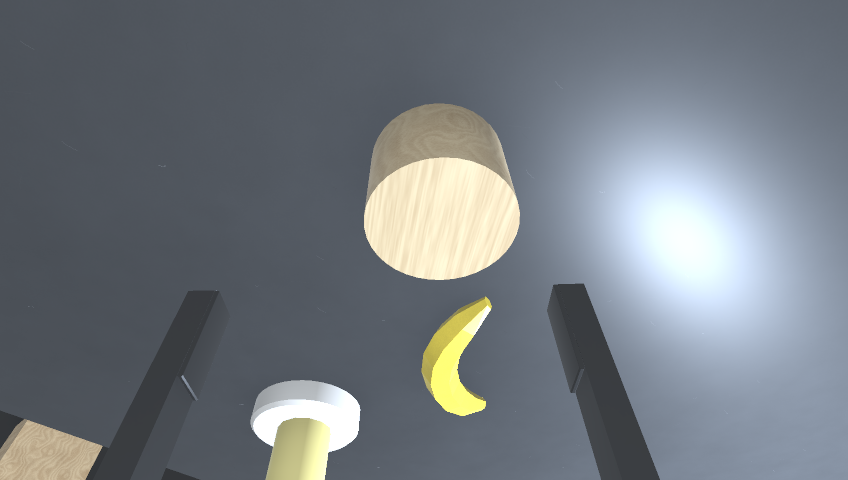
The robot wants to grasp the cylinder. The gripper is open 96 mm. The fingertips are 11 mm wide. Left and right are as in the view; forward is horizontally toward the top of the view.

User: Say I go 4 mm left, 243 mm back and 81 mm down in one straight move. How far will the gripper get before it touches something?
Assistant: All the way
